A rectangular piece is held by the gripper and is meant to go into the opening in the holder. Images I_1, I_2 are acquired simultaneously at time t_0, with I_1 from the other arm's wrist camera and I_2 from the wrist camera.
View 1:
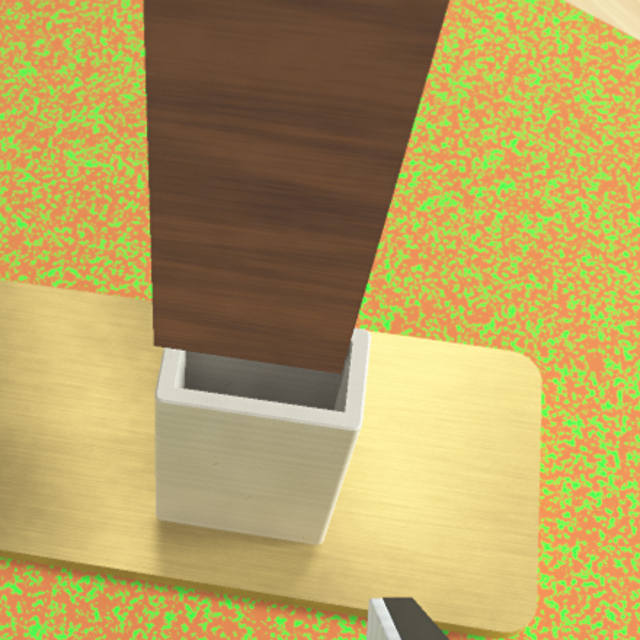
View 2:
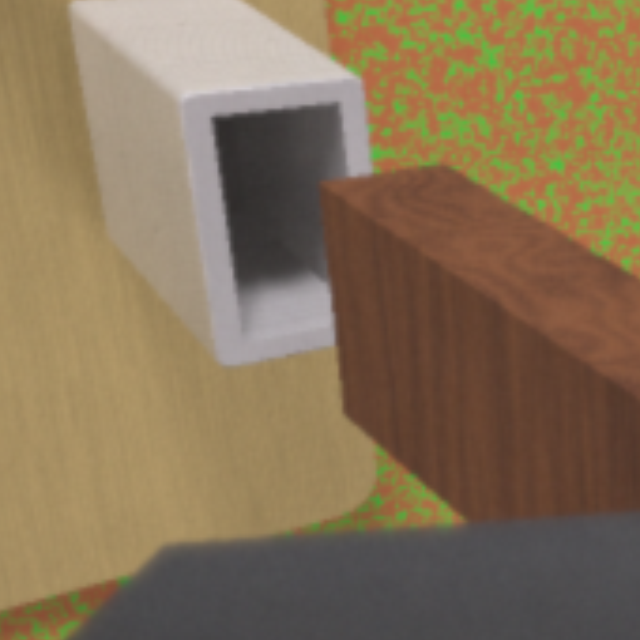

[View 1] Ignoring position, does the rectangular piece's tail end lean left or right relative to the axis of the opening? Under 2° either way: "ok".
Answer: ok
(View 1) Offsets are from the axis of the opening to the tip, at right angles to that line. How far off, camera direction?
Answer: 4.8 mm too close to the camera.
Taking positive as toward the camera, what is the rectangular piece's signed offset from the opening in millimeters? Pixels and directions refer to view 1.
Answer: +4.8 mm
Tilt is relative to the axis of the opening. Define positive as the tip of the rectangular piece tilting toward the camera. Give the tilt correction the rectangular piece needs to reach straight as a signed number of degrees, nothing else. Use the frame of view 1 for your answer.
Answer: 3
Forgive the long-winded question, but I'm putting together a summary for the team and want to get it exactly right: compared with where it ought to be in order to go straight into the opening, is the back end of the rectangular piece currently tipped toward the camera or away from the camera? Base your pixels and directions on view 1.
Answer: Toward
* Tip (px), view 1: (253, 320)
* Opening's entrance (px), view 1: (264, 364)
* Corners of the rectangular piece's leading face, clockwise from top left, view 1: (169, 269), (351, 295), (341, 374), (153, 346)
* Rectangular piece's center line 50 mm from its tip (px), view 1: (279, 116)
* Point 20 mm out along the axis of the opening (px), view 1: (273, 301)
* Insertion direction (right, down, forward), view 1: [0.02, 0.46, 0.89]
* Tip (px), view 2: (393, 289)
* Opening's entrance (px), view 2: (291, 223)
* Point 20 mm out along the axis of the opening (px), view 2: (347, 273)
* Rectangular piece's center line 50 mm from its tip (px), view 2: (603, 441)
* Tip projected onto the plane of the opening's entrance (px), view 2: (333, 237)
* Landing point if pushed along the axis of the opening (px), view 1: (244, 384)
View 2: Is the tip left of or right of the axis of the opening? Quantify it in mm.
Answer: Right, 4.4 mm
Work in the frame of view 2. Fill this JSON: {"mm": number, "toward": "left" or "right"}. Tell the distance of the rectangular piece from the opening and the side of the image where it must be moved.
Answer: {"mm": 4.4, "toward": "left"}
